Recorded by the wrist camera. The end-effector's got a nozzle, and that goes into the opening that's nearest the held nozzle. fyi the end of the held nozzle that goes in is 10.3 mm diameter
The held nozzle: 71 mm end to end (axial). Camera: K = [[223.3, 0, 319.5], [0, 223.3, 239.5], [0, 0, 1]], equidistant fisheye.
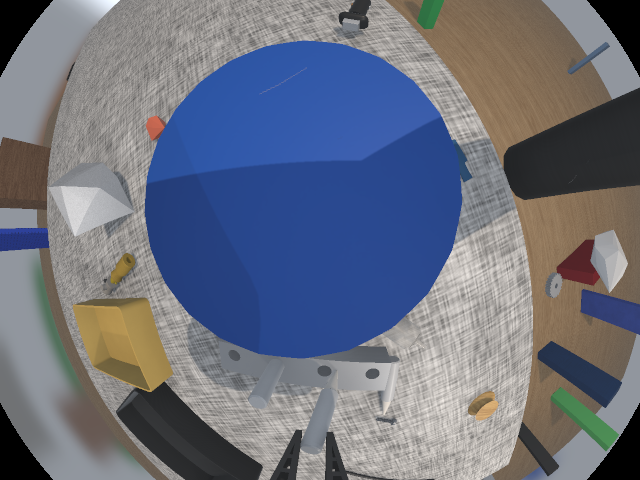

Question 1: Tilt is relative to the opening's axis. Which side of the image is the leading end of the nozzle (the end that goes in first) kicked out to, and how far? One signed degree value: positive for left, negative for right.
-9°
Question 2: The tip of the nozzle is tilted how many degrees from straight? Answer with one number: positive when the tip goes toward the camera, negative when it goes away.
+11°
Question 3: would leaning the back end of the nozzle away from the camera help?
no
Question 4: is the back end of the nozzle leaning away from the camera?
yes
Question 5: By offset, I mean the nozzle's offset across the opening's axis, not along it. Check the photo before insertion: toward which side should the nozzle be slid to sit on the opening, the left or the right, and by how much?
The left, 9 mm
